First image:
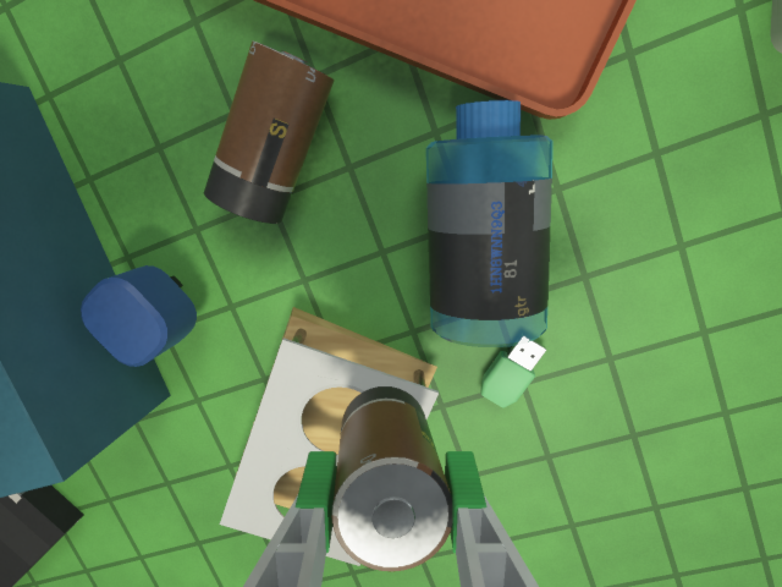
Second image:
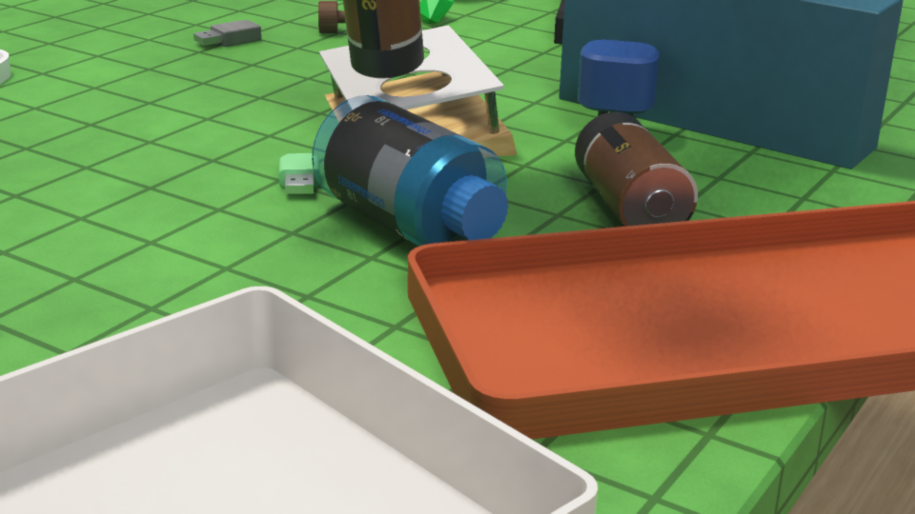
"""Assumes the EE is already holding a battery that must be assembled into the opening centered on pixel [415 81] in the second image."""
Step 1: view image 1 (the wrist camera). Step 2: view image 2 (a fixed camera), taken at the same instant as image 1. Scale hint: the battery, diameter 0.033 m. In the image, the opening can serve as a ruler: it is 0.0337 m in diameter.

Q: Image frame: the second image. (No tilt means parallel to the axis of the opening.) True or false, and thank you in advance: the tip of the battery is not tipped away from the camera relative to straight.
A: False
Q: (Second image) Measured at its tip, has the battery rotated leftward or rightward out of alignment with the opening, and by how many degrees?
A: Leftward, 2.5°
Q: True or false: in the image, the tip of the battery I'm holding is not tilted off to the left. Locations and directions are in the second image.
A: False
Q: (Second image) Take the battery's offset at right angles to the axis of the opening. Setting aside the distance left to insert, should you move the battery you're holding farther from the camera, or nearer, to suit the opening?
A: Farther
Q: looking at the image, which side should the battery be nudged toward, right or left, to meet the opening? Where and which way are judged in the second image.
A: right
